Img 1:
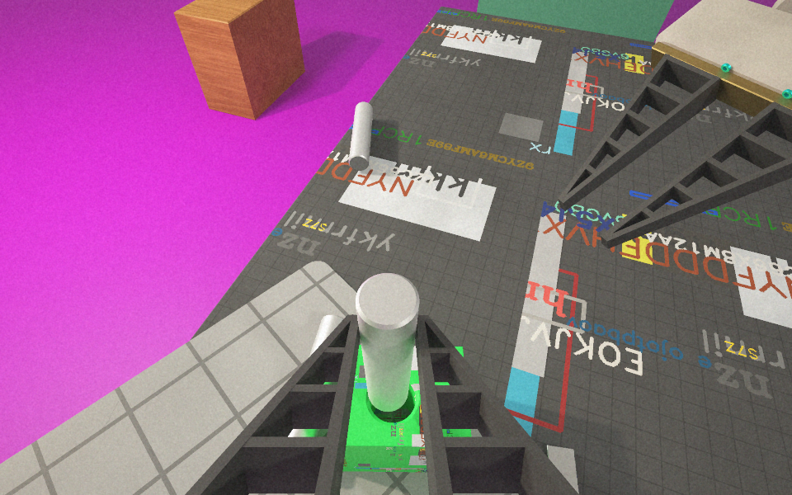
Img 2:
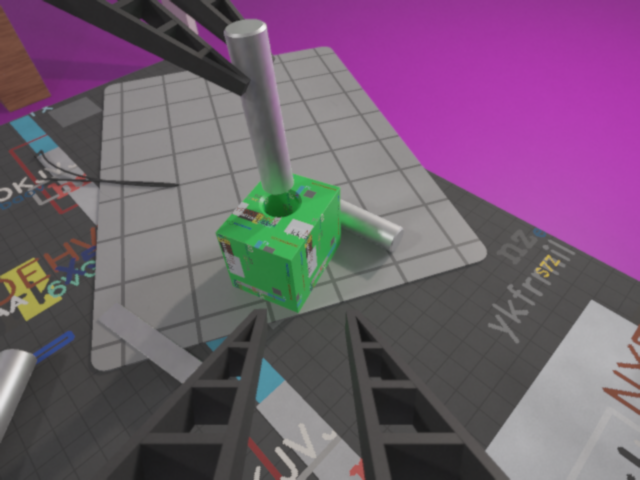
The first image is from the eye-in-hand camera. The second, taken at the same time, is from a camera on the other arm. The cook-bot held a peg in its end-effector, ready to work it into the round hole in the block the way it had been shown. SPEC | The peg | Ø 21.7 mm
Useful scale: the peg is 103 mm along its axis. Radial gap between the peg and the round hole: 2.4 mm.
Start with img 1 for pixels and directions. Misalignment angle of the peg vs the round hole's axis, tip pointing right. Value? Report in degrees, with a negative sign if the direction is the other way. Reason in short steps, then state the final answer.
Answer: Tip at (388, 391)
50 mm back along its center line: (387, 357)
If it were straight, that would be at (388, 350)
The difference has a component of 0.4 px left
At about 2.26 px/mm, that's 0.4 / 2.26 = 0.2 mm
Its upper end leans asin(0.2 / 50) = 0° that way
So: 0
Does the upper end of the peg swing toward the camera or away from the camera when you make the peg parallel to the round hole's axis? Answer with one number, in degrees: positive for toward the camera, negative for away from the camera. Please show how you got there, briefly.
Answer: If it were straight, the peg would be seen about 20° from end-on
It's seen about 17° from end-on
Its upper end leans 20 - 17 = 3° toward the camera, so its tip points away from the camera
So: -3
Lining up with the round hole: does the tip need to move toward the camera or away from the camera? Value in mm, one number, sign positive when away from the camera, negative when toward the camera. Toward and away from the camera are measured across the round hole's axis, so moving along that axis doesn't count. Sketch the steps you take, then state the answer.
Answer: Img 1: tip at (388, 391), round hole at (392, 397)
Img 2: tip at (278, 185), round hole at (280, 202)
Let g be the gap along the axis, d the offset away from img 1's camera, and s the offset to the right in img 1
s ≈ -2.5 mm
In img 1 it looks 3.0 mm out along the axis: 0.33 g + 0.94 d + 0.01 s = 3.0
In img 2 it looks 11.8 mm out along the axis: 0.73 g - 0.39 d - 0.55 s = 11.8
Solving: g = 13.5 mm, d = -1.5 mm
So: 1.5
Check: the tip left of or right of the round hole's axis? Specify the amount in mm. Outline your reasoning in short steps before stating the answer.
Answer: Tip at (388, 391), round hole at (392, 397)
Gap along the axis ≈ 13.3 mm
Pushed straight in, it lands at (388, 400)
Its miss has a component of 4.5 px left
Scale that way ≈ 1.77 px/mm
Offset = 4.5 / 1.77 = 2.5 mm
So: 2.5 mm left
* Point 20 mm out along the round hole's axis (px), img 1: (393, 384)
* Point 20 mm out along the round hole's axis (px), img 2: (277, 180)
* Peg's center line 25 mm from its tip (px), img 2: (271, 154)
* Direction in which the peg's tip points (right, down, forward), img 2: [0.09, 0.68, 0.72]
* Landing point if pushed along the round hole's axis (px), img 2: (280, 199)
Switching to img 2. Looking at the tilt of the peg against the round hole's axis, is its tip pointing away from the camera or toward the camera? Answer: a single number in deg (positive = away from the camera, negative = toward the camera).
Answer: -2
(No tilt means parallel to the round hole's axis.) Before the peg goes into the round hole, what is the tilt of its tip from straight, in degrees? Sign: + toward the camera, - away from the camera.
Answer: +2°
